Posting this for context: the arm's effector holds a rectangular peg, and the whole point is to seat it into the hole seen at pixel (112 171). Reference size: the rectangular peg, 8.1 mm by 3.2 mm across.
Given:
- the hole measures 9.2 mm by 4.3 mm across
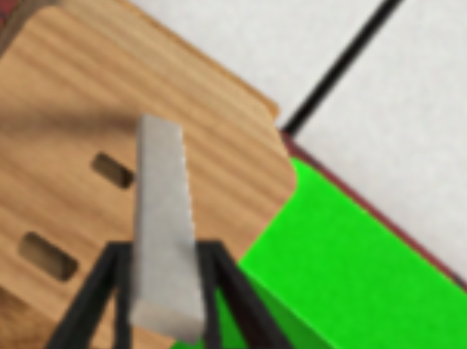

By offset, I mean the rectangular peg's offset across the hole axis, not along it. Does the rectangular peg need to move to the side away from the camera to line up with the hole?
Yes
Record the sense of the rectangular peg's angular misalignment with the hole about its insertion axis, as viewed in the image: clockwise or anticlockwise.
anticlockwise
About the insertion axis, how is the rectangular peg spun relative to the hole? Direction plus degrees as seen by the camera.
CCW 17°
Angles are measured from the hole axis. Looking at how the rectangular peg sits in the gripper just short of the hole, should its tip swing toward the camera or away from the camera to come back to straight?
Its tip should swing 6° toward the camera.
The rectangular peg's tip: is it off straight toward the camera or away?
Away, by 6°.
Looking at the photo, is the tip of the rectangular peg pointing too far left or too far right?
It's pointing too far right.
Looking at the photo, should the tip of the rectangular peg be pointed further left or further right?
It should be pointed further left.
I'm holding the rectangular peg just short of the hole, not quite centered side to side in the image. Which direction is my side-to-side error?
Rightward.
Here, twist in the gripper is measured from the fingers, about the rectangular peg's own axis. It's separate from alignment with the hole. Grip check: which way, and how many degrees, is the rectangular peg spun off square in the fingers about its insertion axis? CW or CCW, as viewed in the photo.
CW 21°
